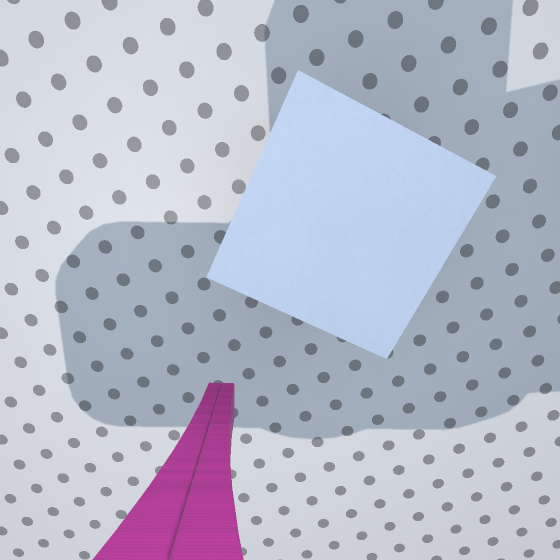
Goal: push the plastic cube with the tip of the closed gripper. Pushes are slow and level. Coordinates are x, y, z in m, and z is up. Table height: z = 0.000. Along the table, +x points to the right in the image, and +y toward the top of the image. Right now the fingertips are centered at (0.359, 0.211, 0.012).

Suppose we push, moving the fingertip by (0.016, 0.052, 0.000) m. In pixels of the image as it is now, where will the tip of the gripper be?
(282, 194)

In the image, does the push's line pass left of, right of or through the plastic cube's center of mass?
Left of it

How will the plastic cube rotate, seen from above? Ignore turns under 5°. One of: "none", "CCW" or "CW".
CW
